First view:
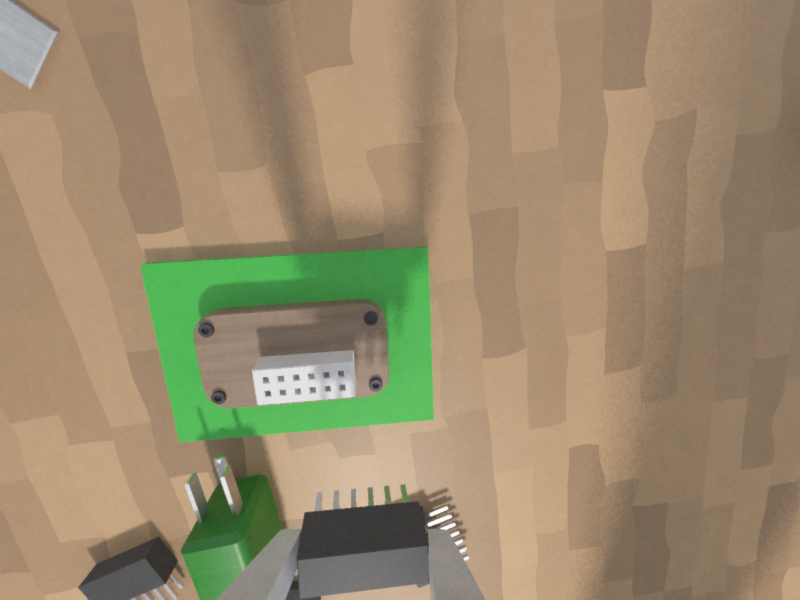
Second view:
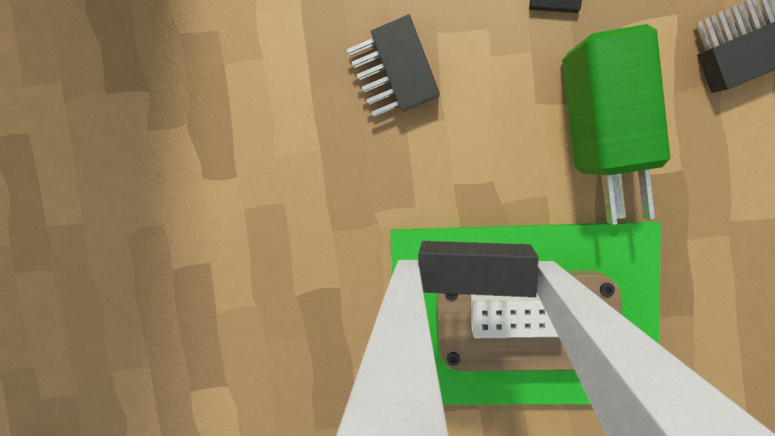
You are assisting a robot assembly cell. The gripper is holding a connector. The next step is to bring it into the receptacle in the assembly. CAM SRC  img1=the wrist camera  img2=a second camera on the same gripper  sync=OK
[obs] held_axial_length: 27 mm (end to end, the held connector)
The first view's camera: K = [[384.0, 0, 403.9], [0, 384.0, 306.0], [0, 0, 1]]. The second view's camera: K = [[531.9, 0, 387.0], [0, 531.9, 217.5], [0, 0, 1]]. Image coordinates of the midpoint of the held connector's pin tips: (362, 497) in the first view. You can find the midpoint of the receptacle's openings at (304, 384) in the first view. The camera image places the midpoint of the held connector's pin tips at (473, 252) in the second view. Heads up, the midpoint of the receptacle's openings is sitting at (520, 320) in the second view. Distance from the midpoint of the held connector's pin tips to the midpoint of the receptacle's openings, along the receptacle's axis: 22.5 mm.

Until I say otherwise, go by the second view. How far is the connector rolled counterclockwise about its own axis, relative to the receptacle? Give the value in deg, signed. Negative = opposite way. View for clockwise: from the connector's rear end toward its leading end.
-3
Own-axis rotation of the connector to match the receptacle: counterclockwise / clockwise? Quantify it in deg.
3° counterclockwise
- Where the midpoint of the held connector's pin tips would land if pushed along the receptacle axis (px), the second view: (468, 241)
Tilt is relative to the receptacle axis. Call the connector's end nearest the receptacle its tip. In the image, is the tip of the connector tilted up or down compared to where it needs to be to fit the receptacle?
up
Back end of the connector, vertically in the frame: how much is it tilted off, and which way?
4°, down
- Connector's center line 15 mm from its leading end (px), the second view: (475, 264)
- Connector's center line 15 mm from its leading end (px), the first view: (363, 534)
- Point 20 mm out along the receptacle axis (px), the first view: (292, 413)
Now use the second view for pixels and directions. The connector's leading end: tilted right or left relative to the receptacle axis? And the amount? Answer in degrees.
3° right
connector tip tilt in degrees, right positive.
3
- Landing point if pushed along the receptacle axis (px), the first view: (363, 453)
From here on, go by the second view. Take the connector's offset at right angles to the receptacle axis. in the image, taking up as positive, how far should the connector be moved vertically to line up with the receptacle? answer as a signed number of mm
-28.3 mm
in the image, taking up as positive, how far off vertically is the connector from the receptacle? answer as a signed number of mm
+28.3 mm
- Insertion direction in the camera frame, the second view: [0.07, -0.10, 0.99]
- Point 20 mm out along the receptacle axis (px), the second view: (531, 338)
